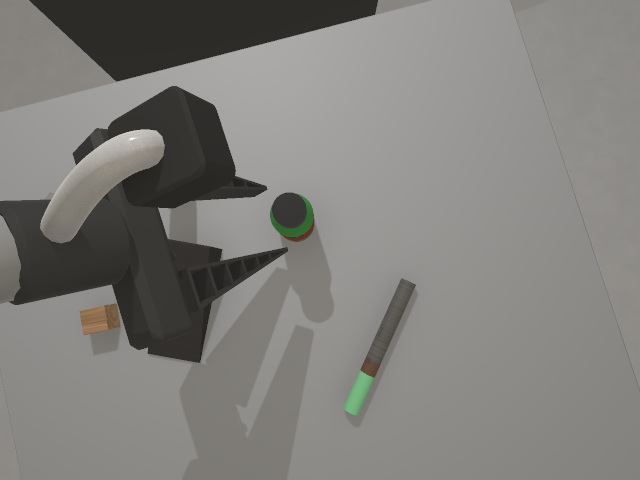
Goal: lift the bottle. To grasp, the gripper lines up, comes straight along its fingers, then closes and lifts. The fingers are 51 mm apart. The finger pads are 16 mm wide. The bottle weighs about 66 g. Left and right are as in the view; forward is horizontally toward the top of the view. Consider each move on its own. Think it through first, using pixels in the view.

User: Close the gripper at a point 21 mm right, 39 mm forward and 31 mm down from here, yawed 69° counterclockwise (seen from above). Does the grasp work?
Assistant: Open fingertips: (270, 183) and (325, 185)
Their height above the table: 47 mm
Way in: clear.
The fingers overlap it by 61 mm from their tips.
Width at the pads: 35 mm
Once gripped, the pads press on it about 30° from head-on.
Weight: about 66 g
Center of mass: (293, 218)
The pads can hold that.
Answer: Yes

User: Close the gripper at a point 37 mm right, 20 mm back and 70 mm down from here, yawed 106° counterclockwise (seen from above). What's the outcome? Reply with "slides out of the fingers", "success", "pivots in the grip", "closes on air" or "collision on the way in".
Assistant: Open fingertips: (295, 264) and (335, 236)
Their height above the table: 7 mm
Way in: clear.
Between the pads: nothing. They close 11 mm to the side of it.
Answer: closes on air

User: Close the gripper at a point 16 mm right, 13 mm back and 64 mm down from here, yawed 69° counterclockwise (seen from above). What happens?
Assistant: Open fingertips: (269, 241) and (319, 243)
Their height above the table: 14 mm
Way in: clear.
The fingers overlap it by 9 mm from their tips.
They only catch its edge, so the first finger pushes it aside.
Answer: A finger catches its edge, and pushes it aside.

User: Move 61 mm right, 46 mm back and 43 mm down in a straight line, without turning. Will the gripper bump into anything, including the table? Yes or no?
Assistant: Path of the gripper's tip: (270, 221) to (340, 275)
Height above the table: 77 mm to 34 mm
After 15 mm, a finger hits the bottle at (280, 200).
Answer: Yes

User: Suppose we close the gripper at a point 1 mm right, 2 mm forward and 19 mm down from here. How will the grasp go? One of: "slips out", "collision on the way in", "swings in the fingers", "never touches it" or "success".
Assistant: Open fingertips: (265, 195) and (283, 249)
Their height above the table: 58 mm
Way in: clear.
The fingers overlap it by 10 mm from their tips.
They meet a corner or a slope.
That's too steep for friction to hold.
Answer: slips out

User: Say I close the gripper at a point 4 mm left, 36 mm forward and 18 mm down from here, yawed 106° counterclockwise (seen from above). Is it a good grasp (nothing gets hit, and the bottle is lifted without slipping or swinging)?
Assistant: Open fingertips: (245, 200) and (292, 168)
Their height above the table: 60 mm
Way in: clear.
The fingers overlap it by 45 mm from their tips.
Width at the pads: 27 mm
Once gripped, the pads press on it head-on.
Weight: about 66 g
Center of mass: (293, 218)
The pads can hold that.
Answer: Yes

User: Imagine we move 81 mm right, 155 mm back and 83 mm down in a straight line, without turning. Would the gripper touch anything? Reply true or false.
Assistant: Path of the gripper's tip: (270, 221) to (358, 381)
Height above the table: 77 mm to -6 mm
After 16 mm, a finger hits the bottle at (276, 206).
Answer: true

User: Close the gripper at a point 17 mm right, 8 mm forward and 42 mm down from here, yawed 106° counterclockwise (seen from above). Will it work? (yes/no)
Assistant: Open fingertips: (271, 233) and (315, 203)
Their height above the table: 35 mm
Way in: clear.
The fingers overlap it by 40 mm from their tips.
Width at the pads: 37 mm
Once gripped, the pads press on it head-on.
Weight: about 66 g
Center of mass: (293, 218)
The pads can hold that.
Answer: yes
